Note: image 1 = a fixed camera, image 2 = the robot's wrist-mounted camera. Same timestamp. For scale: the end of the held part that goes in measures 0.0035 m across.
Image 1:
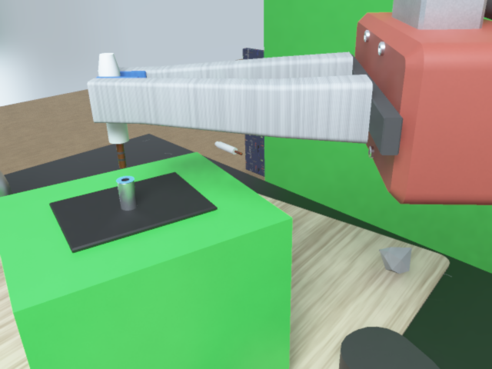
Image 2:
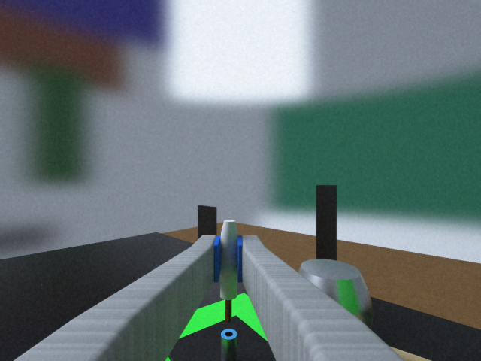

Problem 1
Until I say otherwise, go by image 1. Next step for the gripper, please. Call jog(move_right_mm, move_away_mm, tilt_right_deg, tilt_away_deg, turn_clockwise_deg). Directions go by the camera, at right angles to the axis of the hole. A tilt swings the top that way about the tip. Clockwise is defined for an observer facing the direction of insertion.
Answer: jog(0.2, 0.3, 0, -1, 0)
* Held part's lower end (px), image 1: [123, 167]
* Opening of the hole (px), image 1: [125, 179]
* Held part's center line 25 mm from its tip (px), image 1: [115, 118]
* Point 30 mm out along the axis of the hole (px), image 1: [116, 121]
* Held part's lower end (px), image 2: [228, 321]
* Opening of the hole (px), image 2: [229, 334]
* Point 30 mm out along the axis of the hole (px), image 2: [229, 277]
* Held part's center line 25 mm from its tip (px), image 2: [228, 274]
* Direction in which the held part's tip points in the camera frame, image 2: [-0.01, 1.00, 0.00]
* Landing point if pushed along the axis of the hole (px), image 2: [228, 334]
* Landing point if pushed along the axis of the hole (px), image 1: [124, 180]
